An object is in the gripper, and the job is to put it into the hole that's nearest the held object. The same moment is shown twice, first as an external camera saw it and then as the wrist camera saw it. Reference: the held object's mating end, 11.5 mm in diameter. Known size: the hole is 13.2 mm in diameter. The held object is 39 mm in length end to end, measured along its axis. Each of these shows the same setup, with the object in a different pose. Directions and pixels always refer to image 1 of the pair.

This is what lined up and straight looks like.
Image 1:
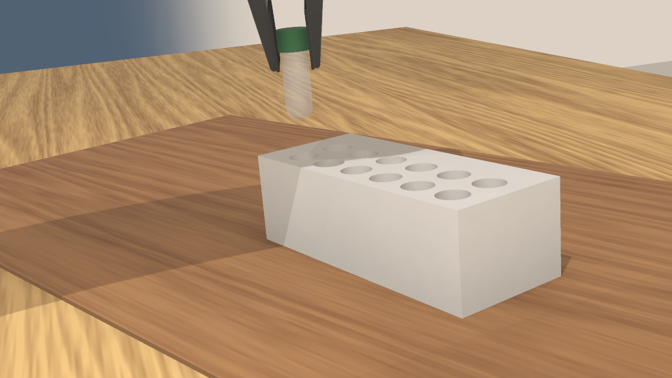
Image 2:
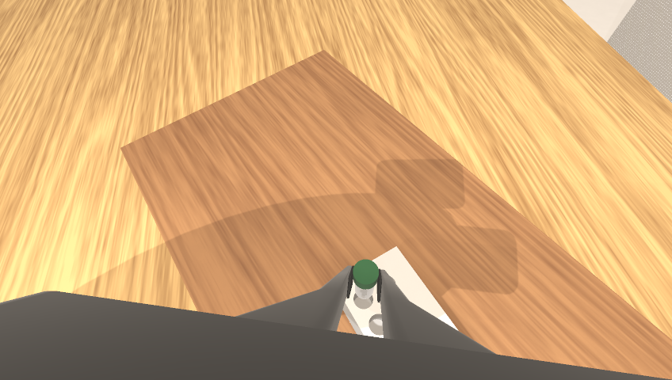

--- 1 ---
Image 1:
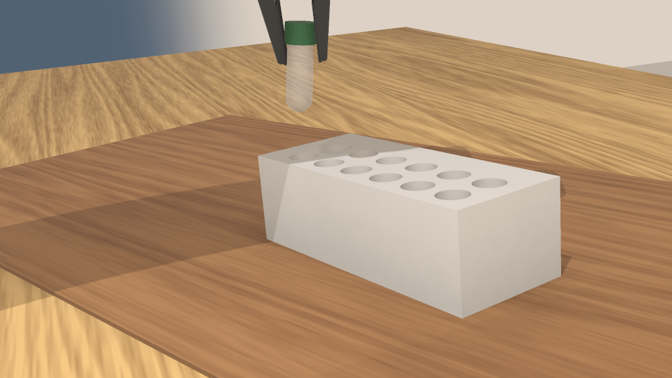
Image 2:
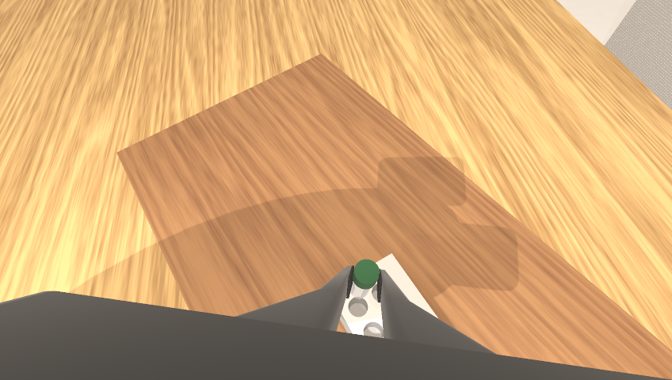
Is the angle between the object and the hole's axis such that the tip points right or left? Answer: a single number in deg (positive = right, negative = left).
-6.3
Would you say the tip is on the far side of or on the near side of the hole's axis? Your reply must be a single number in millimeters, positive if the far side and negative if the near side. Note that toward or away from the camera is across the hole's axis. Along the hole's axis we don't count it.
4.9

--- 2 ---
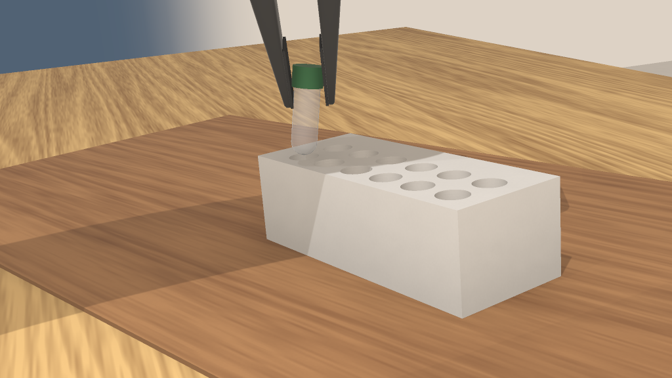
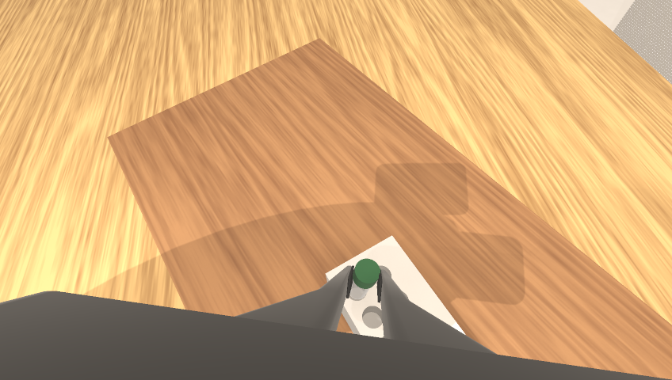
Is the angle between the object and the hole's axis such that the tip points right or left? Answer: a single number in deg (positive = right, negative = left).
-8.4
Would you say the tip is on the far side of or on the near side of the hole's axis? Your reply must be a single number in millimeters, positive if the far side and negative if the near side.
-1.6
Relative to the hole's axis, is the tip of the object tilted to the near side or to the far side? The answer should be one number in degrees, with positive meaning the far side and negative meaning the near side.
-1.6

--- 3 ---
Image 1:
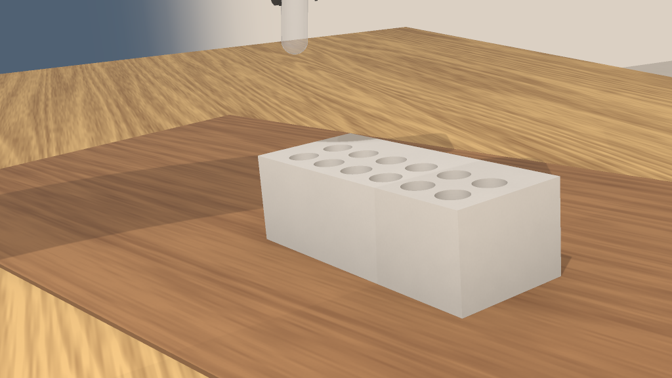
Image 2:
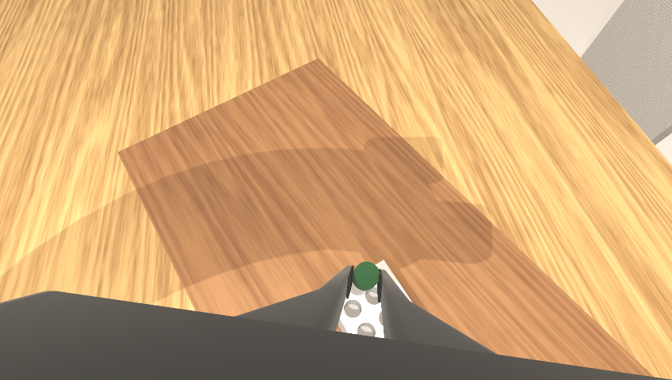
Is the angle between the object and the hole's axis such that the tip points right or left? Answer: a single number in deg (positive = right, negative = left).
-5.2
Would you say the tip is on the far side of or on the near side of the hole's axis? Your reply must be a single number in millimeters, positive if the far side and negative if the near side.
4.3
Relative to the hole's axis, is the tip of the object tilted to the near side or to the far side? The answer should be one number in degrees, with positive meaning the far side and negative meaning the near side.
3.5

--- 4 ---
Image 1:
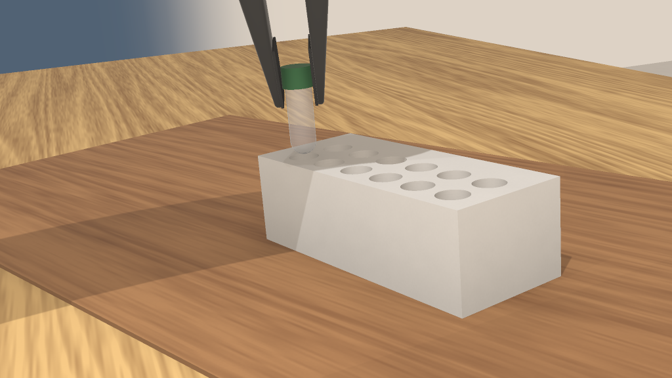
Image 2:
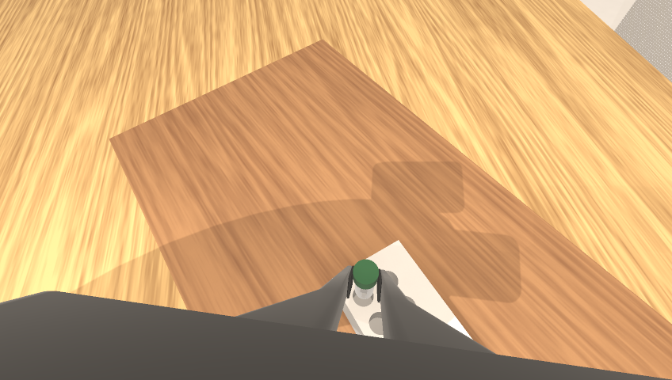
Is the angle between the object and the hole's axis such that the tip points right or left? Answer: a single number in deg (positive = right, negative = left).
0.2
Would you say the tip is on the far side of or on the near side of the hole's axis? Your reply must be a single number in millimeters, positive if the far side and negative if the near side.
2.2
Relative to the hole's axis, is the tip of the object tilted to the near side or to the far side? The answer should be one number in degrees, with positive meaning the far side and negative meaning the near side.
0.0
